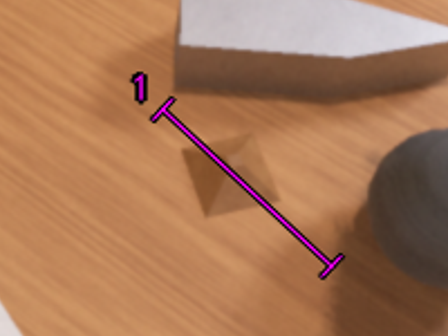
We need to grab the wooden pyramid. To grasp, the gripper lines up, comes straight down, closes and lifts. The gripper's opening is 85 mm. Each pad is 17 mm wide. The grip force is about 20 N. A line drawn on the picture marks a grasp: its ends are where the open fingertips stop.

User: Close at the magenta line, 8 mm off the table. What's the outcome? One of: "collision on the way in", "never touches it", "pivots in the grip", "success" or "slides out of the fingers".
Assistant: slides out of the fingers
